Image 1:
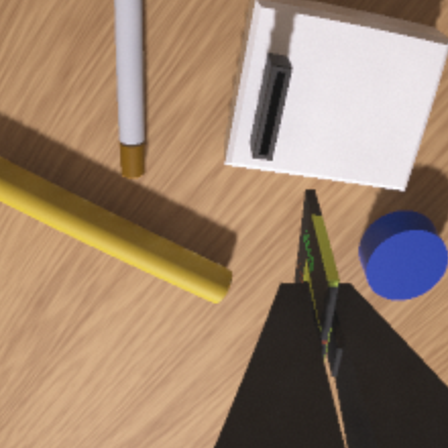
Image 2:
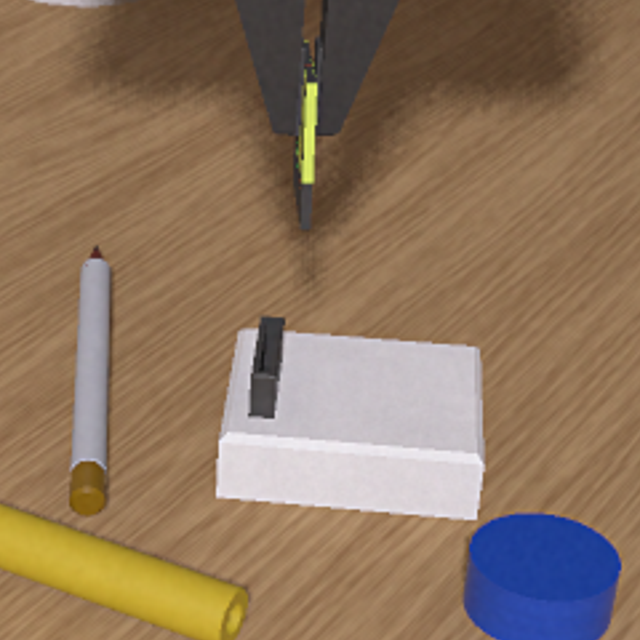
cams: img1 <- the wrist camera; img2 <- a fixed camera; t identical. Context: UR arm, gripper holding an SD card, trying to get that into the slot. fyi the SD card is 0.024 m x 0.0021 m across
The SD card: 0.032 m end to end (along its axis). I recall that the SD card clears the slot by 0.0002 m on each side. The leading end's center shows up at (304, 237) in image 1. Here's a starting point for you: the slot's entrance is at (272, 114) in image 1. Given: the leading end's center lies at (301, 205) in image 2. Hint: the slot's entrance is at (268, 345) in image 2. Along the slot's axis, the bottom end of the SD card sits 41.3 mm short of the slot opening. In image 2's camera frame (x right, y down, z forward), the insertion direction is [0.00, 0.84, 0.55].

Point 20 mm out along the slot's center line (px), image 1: (280, 145)
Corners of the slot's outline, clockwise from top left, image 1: (276, 71), (285, 72), (267, 155), (258, 154)
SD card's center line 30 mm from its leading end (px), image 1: (322, 328)
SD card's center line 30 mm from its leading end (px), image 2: (307, 71)
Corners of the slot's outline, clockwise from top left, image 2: (266, 318), (277, 319), (270, 372), (258, 371)
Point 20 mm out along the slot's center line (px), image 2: (273, 267)
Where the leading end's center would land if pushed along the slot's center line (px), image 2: (289, 372)
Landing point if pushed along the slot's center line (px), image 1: (283, 155)
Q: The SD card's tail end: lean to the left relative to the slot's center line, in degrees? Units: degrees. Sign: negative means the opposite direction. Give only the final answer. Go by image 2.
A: 1
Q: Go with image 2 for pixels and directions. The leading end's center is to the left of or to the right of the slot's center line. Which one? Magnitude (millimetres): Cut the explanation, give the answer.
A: Right, 5.2 mm
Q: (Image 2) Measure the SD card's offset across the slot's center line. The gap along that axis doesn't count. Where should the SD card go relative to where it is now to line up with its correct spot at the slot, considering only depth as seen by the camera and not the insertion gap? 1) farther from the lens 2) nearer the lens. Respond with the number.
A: 1
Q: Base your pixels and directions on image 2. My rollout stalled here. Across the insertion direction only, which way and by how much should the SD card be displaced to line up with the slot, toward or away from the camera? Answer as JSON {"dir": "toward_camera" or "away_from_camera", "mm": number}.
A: {"dir": "away_from_camera", "mm": 11.7}
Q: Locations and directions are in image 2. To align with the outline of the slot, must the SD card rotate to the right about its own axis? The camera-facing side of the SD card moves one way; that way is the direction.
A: No
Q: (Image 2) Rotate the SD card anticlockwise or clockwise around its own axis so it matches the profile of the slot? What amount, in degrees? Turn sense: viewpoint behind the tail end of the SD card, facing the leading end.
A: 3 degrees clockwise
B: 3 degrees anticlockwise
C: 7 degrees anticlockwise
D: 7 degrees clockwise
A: D
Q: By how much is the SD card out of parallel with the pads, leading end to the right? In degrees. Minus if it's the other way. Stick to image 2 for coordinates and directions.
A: 1
